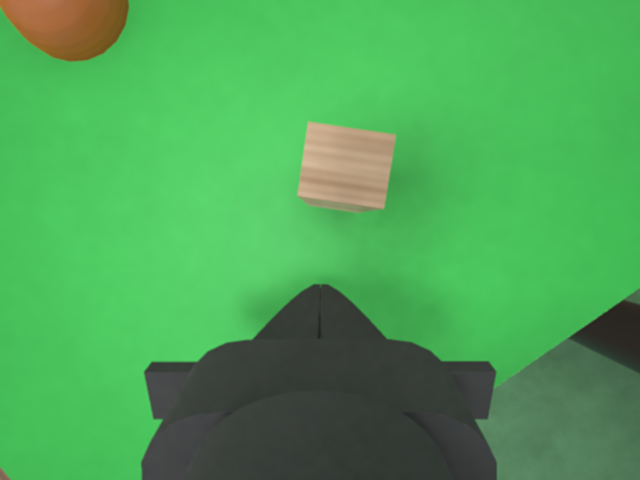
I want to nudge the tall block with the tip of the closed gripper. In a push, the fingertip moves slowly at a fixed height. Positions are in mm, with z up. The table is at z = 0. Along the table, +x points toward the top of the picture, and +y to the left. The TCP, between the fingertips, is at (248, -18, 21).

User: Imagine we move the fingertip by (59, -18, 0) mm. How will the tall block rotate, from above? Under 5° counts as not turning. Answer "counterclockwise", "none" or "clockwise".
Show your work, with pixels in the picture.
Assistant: The push goes from (320, 297) to (355, 184).
In the picture, it goes mostly up.
The center of mass is at (339, 180). Projected to the push's height, it's at (337, 185).
The push's line passes right of the center of mass.
Pushing up, right of the center of mass, turns it counterclockwise.
Answer: counterclockwise
